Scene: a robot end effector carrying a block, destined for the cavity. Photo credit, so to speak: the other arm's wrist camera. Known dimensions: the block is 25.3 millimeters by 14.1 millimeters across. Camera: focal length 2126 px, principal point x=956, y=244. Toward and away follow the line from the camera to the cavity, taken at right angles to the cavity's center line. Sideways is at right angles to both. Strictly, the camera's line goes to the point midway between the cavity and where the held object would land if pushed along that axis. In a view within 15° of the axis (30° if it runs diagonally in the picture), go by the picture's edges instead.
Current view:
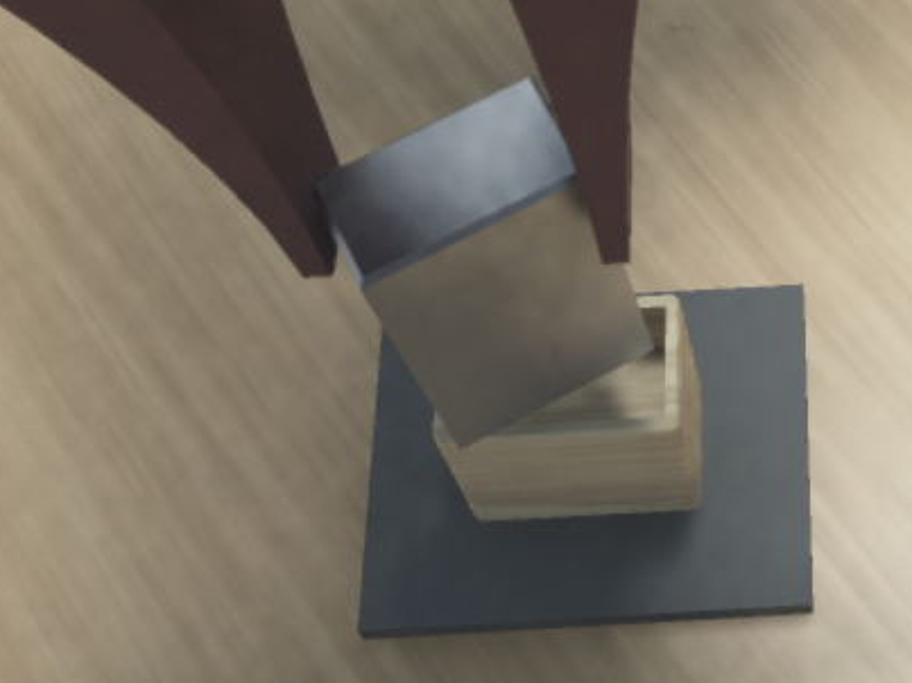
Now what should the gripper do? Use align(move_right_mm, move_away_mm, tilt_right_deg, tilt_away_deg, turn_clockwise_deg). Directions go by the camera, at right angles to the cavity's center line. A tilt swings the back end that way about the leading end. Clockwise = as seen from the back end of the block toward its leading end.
align(2.1, 1.8, 2, 2, 27)

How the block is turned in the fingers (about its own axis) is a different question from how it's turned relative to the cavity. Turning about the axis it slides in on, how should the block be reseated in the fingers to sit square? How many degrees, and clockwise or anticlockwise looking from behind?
26.7 degrees clockwise

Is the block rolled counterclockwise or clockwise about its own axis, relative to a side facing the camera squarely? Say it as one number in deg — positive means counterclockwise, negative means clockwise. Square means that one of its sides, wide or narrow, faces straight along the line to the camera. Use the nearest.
1.9

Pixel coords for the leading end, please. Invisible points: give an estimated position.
x=534, y=354

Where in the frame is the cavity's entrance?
x=558, y=366

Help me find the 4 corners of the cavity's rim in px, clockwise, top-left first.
x=453, y=317, x=666, y=306, x=665, y=416, x=446, y=428

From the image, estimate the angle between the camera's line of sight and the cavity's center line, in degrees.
28.1°

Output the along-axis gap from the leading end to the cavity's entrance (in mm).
8.3 mm

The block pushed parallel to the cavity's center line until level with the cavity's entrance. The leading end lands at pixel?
x=546, y=384
